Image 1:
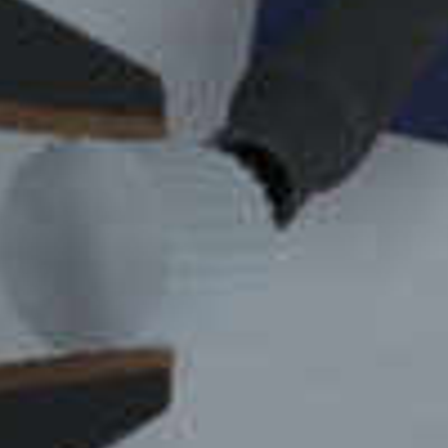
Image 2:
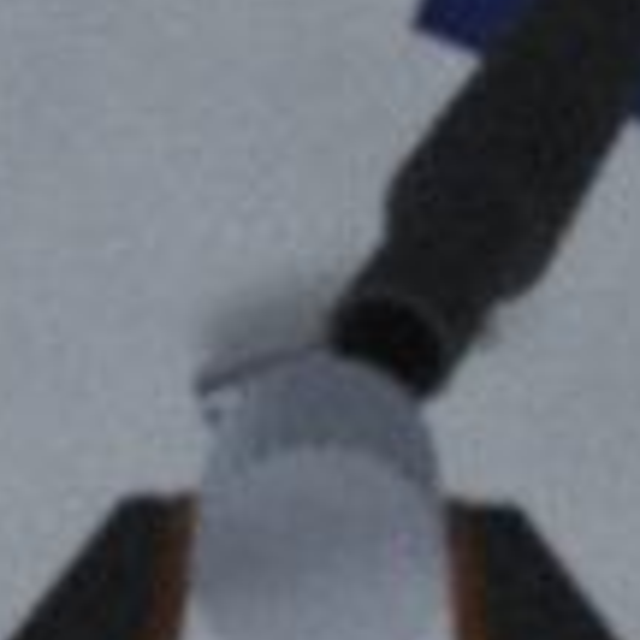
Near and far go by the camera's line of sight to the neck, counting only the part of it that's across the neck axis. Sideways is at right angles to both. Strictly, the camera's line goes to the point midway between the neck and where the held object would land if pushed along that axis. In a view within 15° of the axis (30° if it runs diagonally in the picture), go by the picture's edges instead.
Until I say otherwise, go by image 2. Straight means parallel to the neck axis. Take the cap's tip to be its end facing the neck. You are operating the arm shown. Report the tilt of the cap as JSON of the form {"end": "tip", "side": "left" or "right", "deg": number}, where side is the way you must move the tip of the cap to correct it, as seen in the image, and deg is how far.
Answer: {"end": "tip", "side": "right", "deg": 11.4}

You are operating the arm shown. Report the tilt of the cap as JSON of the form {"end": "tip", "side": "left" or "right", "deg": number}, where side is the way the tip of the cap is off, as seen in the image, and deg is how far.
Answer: {"end": "tip", "side": "left", "deg": 11.4}

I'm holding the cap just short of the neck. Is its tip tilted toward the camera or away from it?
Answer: Away from the camera.
